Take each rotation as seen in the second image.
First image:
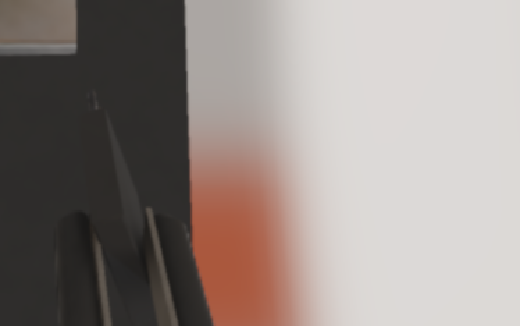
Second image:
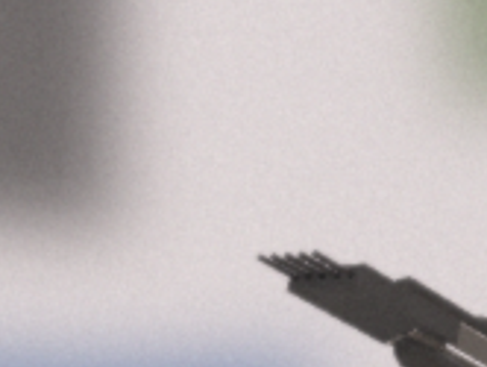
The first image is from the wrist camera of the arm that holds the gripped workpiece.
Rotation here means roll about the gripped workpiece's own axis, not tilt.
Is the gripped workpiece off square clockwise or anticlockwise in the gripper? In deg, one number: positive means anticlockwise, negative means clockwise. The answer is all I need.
-22.4

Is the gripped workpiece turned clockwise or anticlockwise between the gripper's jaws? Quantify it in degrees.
clockwise, 22.4°
